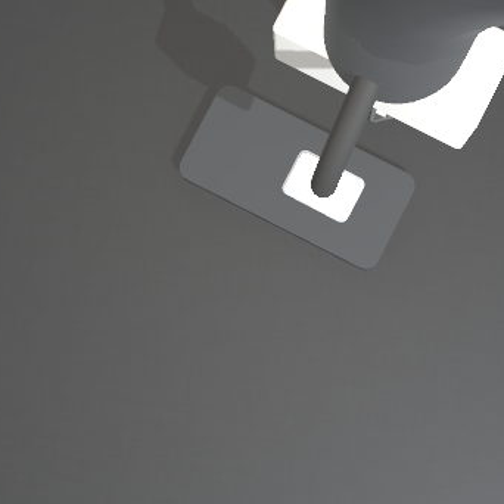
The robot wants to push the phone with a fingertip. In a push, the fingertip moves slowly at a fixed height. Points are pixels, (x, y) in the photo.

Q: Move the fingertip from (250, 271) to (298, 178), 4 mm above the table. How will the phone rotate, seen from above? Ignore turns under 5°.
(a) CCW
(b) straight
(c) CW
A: b
